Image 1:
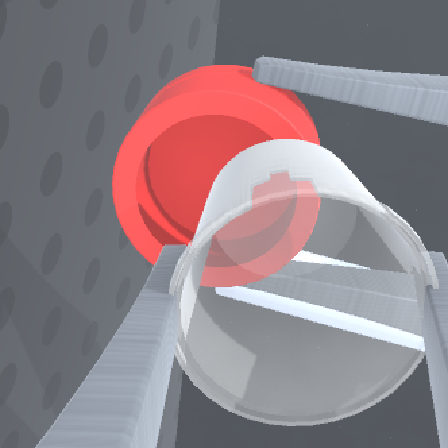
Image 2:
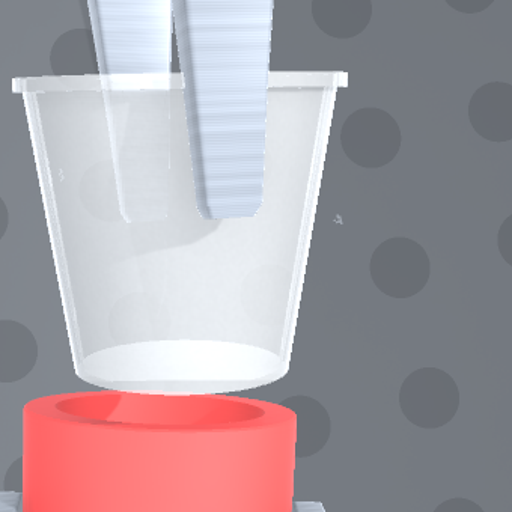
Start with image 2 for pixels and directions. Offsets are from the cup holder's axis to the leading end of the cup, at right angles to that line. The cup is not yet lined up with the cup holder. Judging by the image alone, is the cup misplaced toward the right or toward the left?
Toward the right

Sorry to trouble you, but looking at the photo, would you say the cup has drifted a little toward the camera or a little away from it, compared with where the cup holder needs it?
toward

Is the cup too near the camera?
Yes

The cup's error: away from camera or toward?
Toward the camera.

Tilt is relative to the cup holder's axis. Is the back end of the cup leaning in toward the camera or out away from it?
toward

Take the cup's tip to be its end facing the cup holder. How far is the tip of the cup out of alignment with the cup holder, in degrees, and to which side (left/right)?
3 degrees, right

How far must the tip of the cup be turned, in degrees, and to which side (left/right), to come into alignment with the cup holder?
3 degrees, left
